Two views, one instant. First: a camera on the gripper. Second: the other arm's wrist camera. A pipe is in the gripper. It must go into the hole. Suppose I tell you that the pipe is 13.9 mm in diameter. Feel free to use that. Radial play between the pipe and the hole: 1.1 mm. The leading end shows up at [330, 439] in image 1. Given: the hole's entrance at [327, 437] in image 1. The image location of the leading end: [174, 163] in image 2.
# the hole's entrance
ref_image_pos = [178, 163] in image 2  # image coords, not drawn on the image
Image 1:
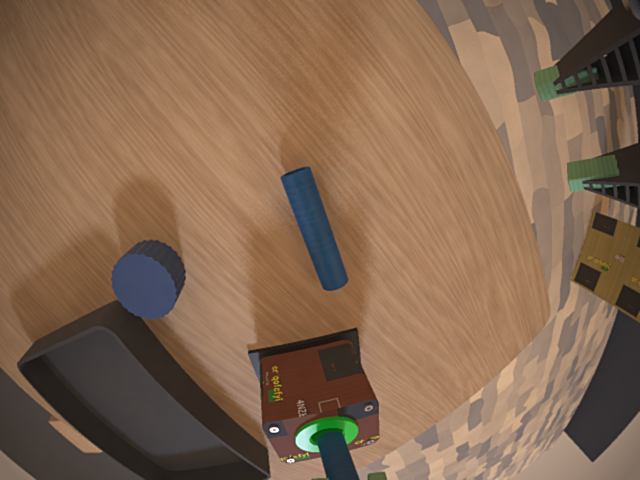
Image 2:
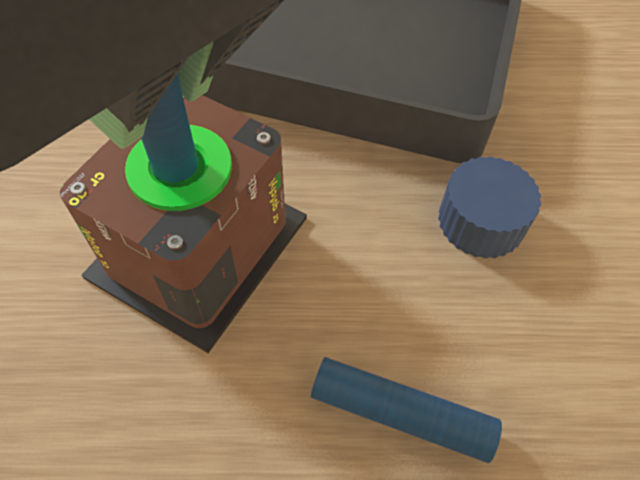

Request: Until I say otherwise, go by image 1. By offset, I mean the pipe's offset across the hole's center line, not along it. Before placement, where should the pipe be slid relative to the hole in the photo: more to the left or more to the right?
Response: It should be slid more to the left.
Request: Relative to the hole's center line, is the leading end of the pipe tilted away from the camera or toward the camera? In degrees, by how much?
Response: away, 2 degrees
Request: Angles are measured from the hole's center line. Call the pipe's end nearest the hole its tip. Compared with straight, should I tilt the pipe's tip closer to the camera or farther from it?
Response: Closer to the camera.
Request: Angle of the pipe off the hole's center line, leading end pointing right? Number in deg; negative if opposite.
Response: -1
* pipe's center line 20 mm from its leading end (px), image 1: [340, 471]
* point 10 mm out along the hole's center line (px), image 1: [331, 453]
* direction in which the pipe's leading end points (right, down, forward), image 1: [-0.21, -0.26, 0.94]
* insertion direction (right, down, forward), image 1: [-0.19, -0.29, 0.94]
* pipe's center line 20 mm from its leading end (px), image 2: [161, 118]
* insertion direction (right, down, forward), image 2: [-0.02, 0.53, 0.85]
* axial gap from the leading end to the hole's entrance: 0.001 m
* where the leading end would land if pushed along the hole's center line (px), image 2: [175, 166]
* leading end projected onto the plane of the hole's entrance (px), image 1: [329, 436]
